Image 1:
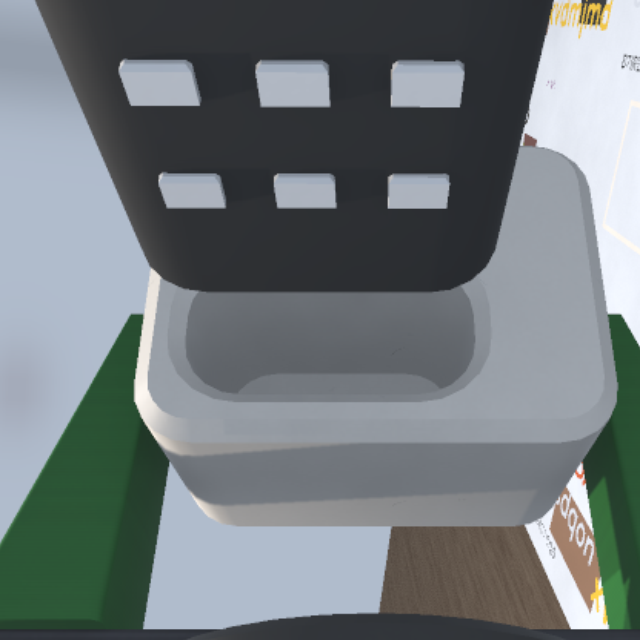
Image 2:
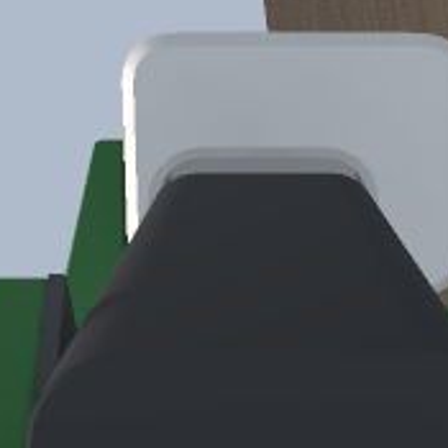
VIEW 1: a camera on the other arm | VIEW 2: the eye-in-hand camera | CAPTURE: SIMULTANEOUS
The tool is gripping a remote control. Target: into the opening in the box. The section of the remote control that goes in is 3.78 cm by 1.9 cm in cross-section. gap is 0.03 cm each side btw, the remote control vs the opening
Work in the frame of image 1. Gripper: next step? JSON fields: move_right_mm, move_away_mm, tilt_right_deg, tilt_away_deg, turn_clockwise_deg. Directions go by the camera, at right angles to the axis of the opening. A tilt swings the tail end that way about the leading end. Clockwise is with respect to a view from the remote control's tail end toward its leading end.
{"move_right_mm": 0.0, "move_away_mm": 0.0, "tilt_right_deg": 0, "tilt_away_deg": 0, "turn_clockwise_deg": 0}
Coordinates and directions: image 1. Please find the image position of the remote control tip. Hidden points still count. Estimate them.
(320, 218)
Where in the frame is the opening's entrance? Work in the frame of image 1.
(329, 320)
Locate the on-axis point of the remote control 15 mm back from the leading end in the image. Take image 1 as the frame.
(311, 119)
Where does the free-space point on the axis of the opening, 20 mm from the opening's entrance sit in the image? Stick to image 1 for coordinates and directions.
(320, 230)
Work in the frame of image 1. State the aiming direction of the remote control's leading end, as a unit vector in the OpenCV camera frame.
[-0.01, 0.44, 0.90]
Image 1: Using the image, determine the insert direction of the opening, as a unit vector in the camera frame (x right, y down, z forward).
[0.00, 0.44, 0.90]
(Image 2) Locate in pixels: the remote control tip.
(263, 230)
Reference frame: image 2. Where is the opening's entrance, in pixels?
(263, 212)
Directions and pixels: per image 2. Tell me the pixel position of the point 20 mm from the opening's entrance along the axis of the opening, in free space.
(263, 228)
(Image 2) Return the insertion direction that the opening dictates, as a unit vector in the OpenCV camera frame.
[-0.03, -0.28, 0.96]
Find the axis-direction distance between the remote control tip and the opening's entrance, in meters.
0.022
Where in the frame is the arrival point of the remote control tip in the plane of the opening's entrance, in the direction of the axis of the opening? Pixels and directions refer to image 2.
(263, 212)
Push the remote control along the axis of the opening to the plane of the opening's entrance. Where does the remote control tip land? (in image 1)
(330, 320)
